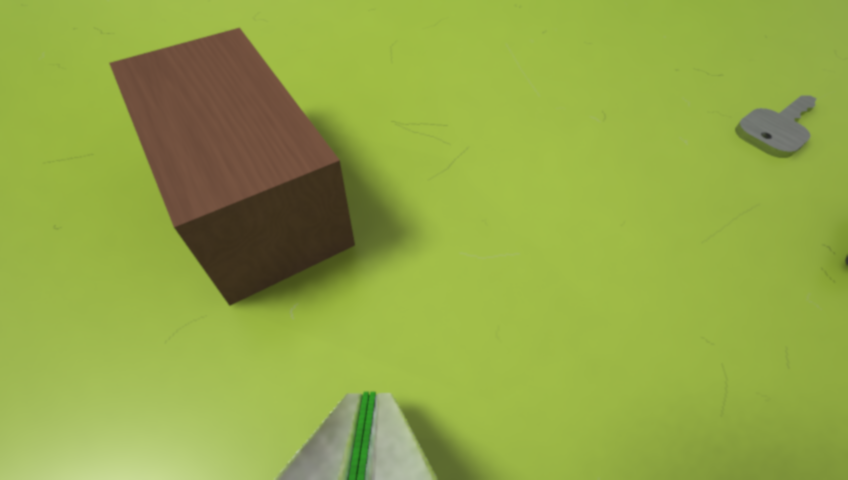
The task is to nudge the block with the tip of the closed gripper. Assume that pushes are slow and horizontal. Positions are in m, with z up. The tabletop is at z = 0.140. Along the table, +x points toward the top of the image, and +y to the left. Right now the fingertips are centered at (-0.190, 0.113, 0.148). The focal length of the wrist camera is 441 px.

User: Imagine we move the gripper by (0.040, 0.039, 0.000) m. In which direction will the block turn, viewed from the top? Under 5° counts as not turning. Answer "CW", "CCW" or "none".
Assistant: CW
